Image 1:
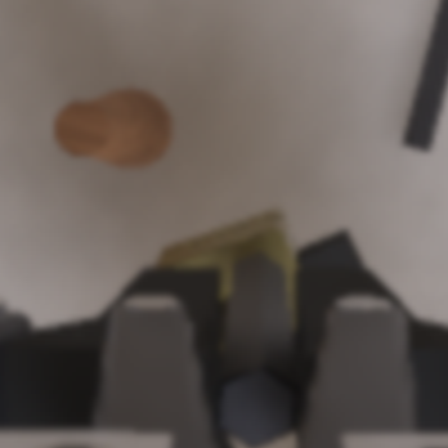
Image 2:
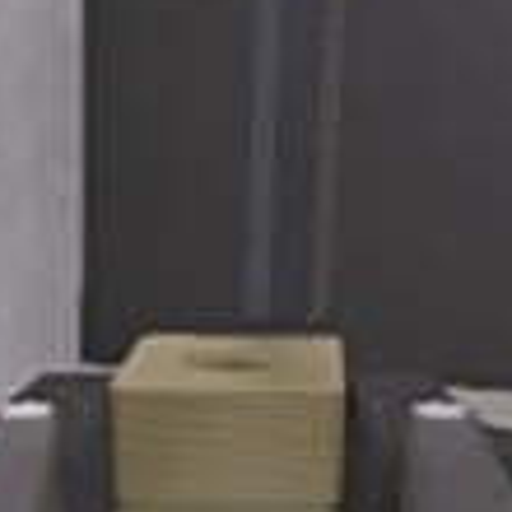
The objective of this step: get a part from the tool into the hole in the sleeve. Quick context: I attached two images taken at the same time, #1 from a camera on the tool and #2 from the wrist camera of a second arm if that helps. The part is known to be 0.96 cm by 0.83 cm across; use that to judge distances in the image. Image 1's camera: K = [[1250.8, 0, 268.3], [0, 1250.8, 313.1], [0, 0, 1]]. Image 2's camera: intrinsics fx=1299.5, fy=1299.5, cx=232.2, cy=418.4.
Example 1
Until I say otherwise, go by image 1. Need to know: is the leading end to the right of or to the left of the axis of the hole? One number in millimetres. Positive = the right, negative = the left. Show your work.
Leading end at (257, 279), hole at (239, 322)
Gap along the axis ≈ 3.5 mm
Pushed straight in, it lands at (258, 274)
Its miss has a component of 19.1 px to the right
Scale that way ≈ 6.0 px/mm
Offset = 19.1 / 6.0 = 3.2 mm
=> 3.2

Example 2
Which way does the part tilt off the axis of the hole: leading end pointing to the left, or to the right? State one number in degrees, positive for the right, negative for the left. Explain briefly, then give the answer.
Leading end at (257, 279)
50 mm back along its center line: (257, 348)
If it were straight, that would be at (248, 362)
The difference has a component of 9.4 px to the right
At about 8.05 px/mm, that's 9.4 / 8.05 = 1.2 mm
Its tail end leans asin(1.2 / 50) = 1° that way, so its leading end points to the left
=> -1

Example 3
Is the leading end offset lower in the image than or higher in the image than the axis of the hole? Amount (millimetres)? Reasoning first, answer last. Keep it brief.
Leading end at (257, 279), hole at (239, 322)
Gap along the axis ≈ 3.5 mm
Pushed straight in, it lands at (258, 274)
Its miss has a component of 47.6 px toward the top of the picture
Scale that way ≈ 5.85 px/mm
Offset = 47.6 / 5.85 = 8.1 mm
=> 8.1 mm higher
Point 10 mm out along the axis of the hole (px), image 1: (237, 337)
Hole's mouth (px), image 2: (233, 359)
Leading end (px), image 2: (287, 317)
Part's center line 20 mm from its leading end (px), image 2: (294, 140)
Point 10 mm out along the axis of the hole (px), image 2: (233, 270)
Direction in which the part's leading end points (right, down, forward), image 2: [-0.03, 0.97, 0.24]
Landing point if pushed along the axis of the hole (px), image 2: (287, 347)
